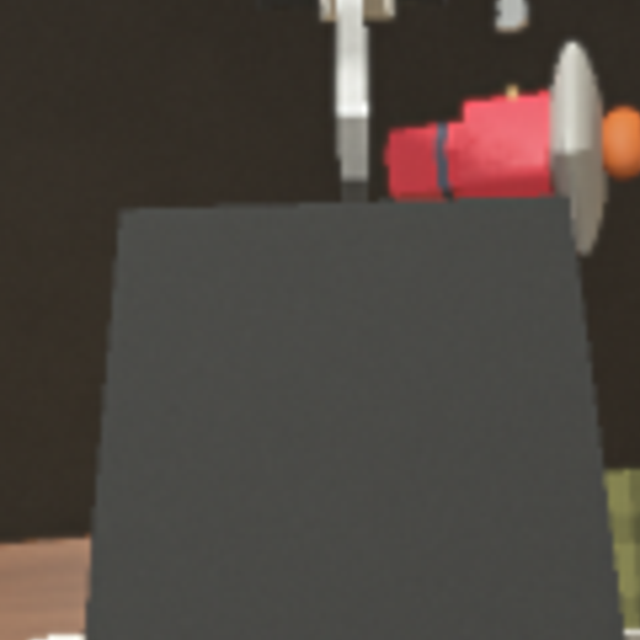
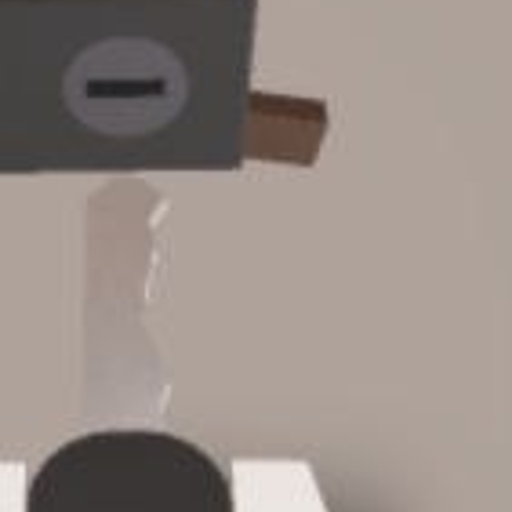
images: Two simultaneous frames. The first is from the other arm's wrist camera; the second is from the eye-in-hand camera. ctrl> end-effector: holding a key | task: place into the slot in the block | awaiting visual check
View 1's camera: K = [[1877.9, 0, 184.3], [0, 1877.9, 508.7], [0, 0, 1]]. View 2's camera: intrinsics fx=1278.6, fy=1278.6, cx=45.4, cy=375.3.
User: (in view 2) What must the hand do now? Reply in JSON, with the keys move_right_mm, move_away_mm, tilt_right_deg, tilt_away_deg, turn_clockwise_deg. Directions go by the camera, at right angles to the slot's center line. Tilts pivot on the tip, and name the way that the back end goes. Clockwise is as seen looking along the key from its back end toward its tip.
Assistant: {"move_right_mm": 0.0, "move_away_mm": 0.0, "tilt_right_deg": 0, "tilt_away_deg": 0, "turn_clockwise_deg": 0}
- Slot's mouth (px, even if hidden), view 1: [358, 363]
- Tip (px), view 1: [354, 192]
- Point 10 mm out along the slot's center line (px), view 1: [356, 253]
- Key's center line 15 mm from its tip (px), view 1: [351, 53]
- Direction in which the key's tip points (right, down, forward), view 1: [-0.04, 0.79, -0.62]
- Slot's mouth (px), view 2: [125, 88]
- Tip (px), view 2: [126, 184]
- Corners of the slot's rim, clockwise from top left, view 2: [85, 80], [165, 78], [165, 96], [86, 98]
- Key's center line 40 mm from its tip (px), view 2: [128, 494]
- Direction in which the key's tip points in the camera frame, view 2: [0.03, -0.79, 0.62]
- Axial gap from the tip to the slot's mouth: 1.6 cm
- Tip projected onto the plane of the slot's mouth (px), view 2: [125, 88]
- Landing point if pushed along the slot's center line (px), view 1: [358, 363]
